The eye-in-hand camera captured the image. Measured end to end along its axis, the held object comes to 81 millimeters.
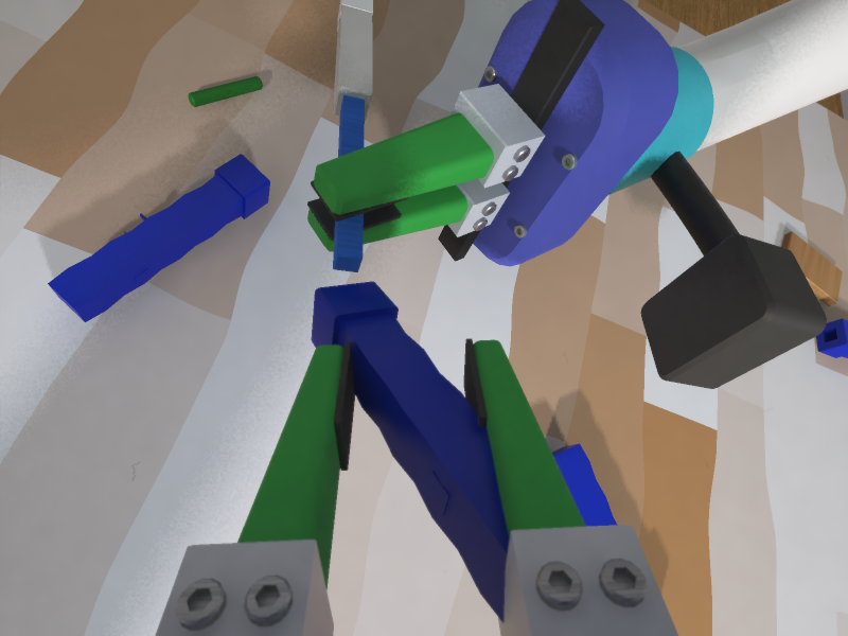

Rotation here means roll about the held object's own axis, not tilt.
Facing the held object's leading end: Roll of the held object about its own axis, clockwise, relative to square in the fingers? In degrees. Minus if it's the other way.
-12
